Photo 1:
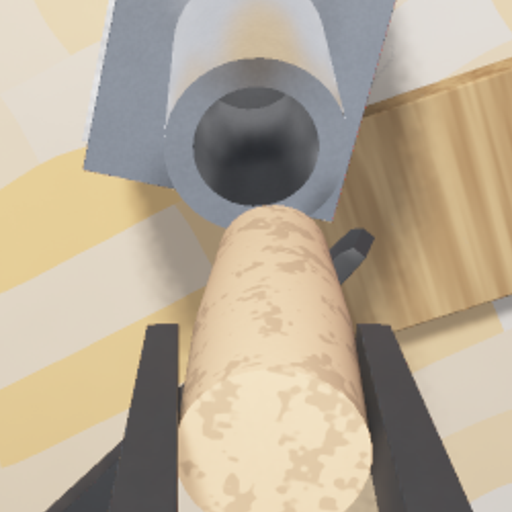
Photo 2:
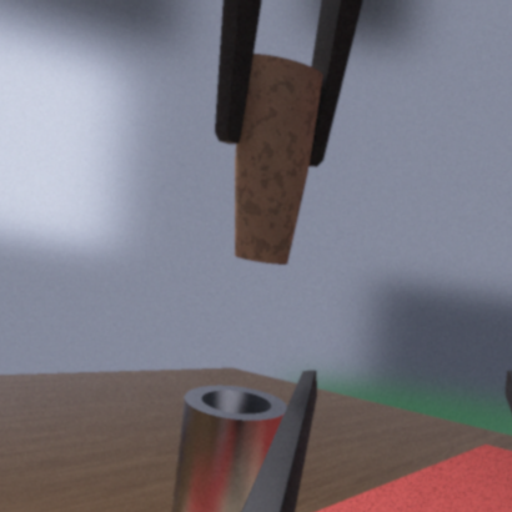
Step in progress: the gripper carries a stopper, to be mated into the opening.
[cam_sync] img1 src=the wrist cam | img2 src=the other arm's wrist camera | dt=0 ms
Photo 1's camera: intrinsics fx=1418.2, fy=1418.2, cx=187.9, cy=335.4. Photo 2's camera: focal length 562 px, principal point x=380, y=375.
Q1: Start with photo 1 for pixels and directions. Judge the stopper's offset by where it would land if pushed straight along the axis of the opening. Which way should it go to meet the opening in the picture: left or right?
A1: Left

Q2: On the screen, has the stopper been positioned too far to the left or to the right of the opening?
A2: It has been positioned too far to the right.

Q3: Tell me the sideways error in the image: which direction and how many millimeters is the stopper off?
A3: Right, 1.2 mm

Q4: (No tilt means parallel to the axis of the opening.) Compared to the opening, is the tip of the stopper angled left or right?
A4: Right.
